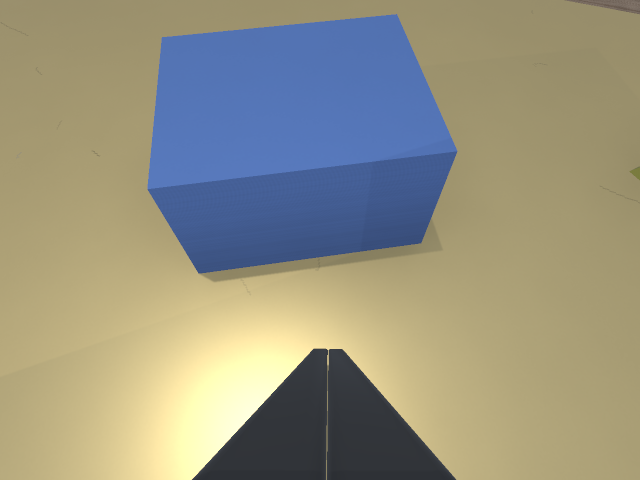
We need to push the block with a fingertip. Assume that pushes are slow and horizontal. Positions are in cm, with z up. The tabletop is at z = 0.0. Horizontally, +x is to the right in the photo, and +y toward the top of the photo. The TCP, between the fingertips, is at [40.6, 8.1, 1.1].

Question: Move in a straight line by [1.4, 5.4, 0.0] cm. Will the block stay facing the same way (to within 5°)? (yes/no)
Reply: no

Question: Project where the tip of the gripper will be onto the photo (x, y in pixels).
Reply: [366, 203]

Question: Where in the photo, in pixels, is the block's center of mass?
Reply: [297, 144]

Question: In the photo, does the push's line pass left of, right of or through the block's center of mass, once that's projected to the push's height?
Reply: Right of it
